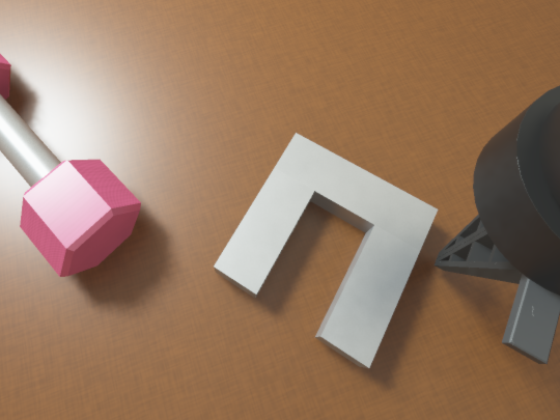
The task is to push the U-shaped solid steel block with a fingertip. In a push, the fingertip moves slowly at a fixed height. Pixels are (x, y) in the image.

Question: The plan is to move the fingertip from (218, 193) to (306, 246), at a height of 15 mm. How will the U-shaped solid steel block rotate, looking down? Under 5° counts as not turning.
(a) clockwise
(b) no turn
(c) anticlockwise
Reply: c
